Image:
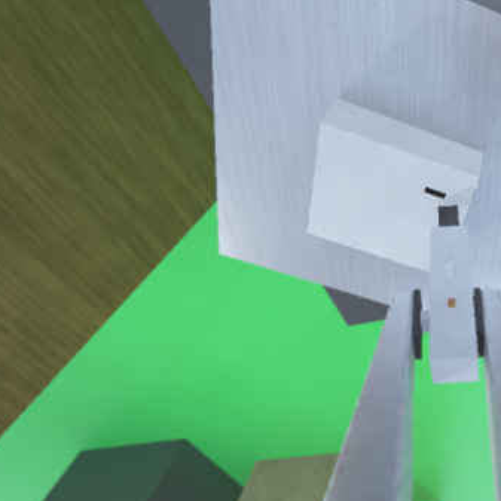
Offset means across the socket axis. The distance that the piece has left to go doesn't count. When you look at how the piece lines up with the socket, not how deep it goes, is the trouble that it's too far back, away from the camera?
Yes

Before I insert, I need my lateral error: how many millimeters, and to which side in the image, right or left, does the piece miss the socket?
5.3 mm, right

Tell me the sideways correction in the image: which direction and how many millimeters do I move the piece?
Left, 5.3 mm

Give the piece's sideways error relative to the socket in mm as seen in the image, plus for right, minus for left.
+5.3 mm

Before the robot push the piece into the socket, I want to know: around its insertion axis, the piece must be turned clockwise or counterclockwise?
Clockwise

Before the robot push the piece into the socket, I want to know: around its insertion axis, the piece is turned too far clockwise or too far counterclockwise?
Too far counterclockwise

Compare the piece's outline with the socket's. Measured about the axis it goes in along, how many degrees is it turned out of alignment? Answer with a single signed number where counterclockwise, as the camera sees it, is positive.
+21 degrees

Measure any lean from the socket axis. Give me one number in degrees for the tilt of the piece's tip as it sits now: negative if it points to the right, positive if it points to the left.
+8°

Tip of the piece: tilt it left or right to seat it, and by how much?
Right by 8°

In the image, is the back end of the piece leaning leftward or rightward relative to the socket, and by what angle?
Rightward, 8°
